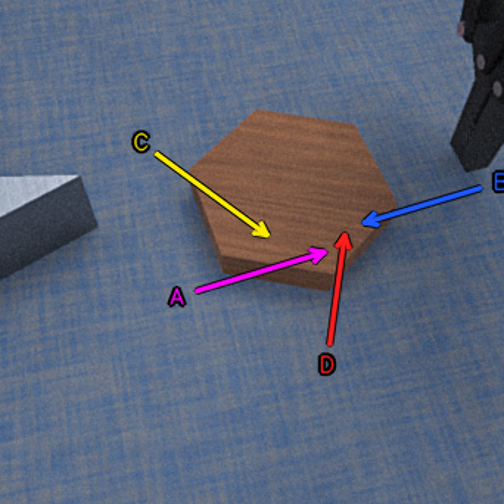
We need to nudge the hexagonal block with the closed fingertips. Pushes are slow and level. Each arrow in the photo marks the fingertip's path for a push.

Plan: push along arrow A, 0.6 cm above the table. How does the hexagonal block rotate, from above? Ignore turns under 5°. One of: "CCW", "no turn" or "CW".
CCW
